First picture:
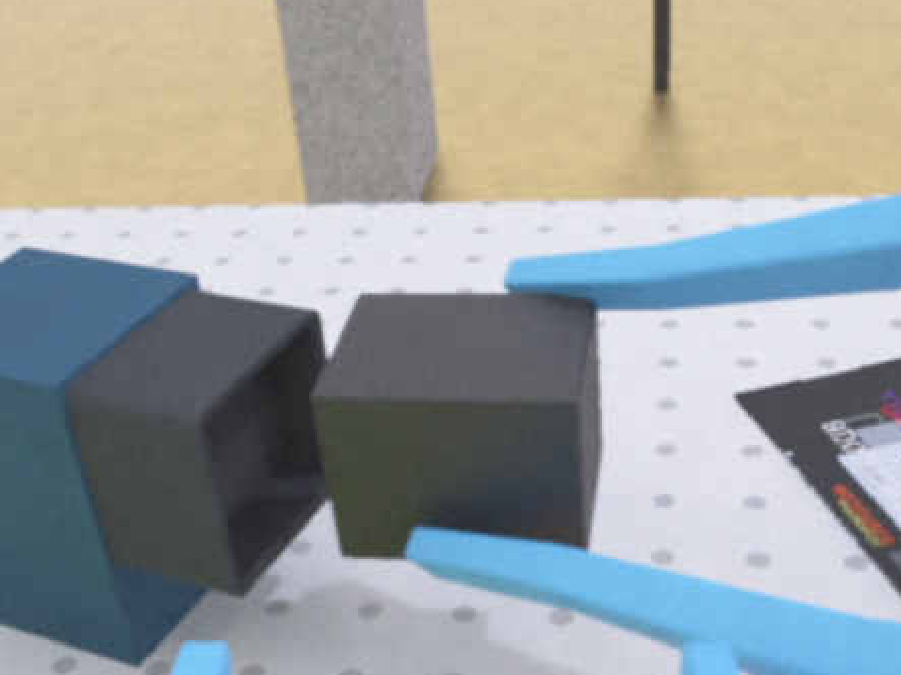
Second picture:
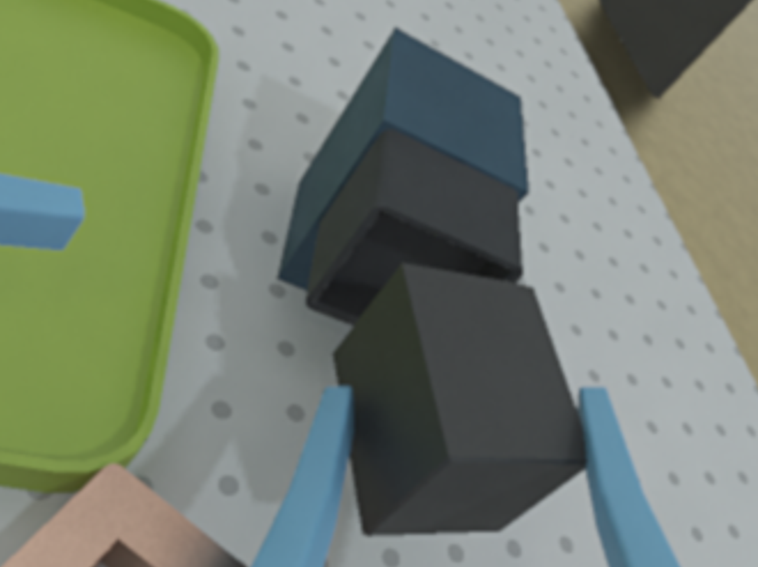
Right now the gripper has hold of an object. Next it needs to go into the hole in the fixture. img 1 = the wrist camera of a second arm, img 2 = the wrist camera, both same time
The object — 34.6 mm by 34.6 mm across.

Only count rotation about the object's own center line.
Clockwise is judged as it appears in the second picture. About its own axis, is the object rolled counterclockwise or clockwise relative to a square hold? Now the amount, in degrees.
clockwise, 32°
